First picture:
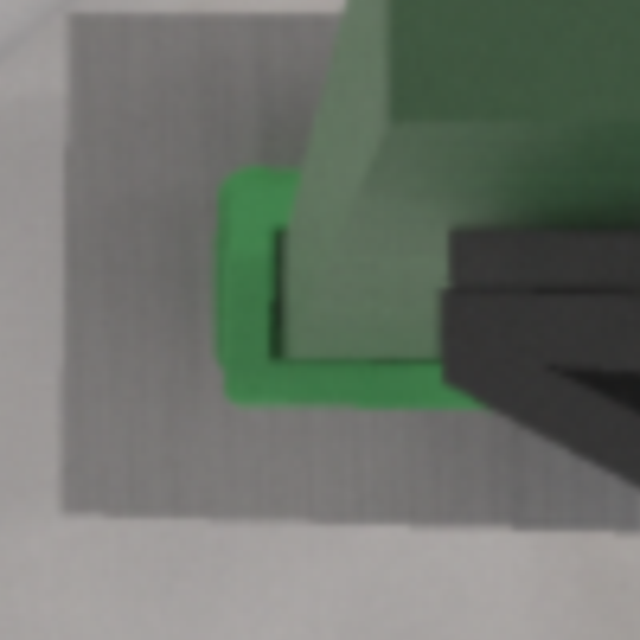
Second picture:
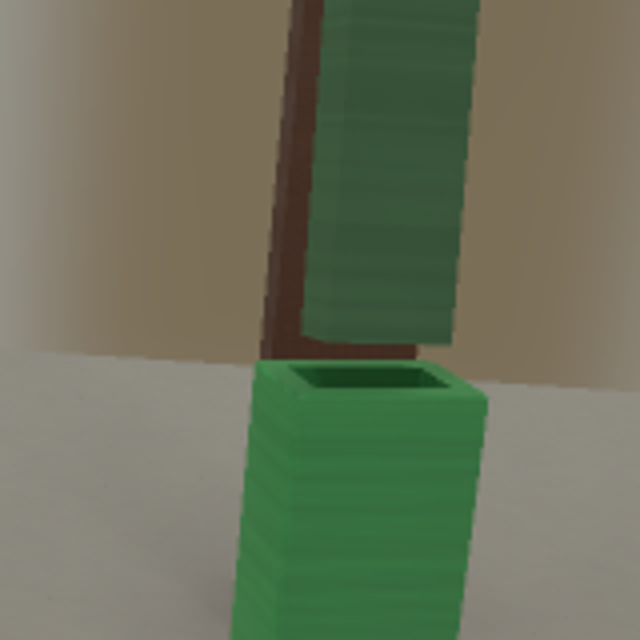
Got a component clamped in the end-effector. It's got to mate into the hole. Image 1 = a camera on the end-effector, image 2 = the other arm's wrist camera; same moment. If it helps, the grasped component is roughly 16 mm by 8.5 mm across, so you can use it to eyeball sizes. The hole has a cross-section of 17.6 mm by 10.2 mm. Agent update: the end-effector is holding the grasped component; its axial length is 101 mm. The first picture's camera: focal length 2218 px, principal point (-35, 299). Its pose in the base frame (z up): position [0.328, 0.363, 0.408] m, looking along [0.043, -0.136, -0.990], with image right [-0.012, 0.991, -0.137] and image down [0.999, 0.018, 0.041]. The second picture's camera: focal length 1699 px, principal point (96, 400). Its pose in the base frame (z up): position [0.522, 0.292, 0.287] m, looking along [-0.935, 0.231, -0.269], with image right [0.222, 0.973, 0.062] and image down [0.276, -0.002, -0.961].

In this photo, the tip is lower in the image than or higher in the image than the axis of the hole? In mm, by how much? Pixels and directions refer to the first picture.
0 mm

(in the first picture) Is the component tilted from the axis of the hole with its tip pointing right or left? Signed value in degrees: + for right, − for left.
-1.4

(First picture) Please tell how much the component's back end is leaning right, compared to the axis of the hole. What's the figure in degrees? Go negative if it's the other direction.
+1.4

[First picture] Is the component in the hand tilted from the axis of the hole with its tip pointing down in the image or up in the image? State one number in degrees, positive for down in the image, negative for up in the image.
+7.8

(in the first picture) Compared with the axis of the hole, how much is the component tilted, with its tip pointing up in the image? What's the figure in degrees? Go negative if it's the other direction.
-7.8

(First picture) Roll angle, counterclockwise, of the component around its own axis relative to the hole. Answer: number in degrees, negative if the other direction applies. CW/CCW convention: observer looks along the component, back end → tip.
+1.2
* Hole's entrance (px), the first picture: (387, 296)
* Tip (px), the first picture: (393, 301)
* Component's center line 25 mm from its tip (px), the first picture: (424, 263)
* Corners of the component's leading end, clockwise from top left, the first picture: (284, 244), (502, 243), (504, 358), (284, 358)
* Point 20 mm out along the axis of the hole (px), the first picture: (402, 308)
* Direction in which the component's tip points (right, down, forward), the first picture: [0.11, 0.09, 0.99]
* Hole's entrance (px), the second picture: (369, 377)
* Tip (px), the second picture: (375, 340)
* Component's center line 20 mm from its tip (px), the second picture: (388, 173)
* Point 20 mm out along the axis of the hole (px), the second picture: (387, 215)
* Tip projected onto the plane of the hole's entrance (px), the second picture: (371, 377)
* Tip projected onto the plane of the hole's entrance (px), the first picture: (390, 298)

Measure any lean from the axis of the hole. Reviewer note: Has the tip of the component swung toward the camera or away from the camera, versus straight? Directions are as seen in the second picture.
The tip has swung 7.7° toward the camera.

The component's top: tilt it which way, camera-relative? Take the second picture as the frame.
Toward the camera.
